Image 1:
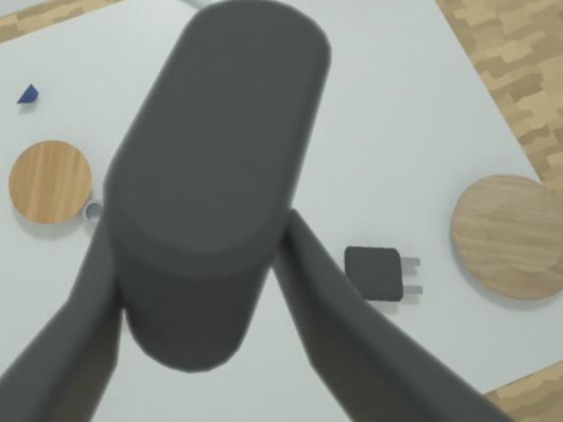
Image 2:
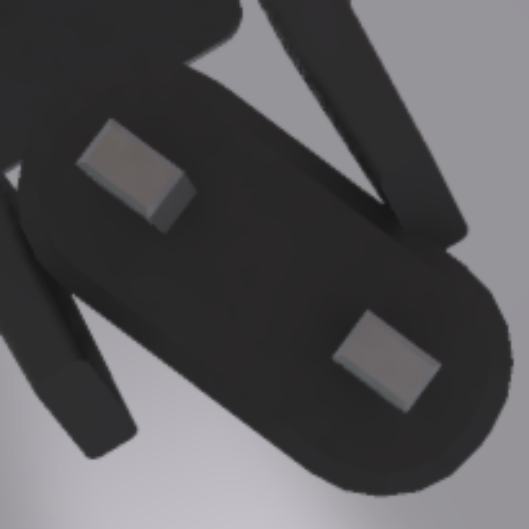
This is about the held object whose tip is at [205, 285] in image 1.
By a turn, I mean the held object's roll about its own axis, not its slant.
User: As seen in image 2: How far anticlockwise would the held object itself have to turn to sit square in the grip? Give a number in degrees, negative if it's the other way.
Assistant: -22

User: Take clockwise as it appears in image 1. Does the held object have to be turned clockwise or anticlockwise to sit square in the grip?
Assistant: Anticlockwise

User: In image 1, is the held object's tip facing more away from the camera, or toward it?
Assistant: Away

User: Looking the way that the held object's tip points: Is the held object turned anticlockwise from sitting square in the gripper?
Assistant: No
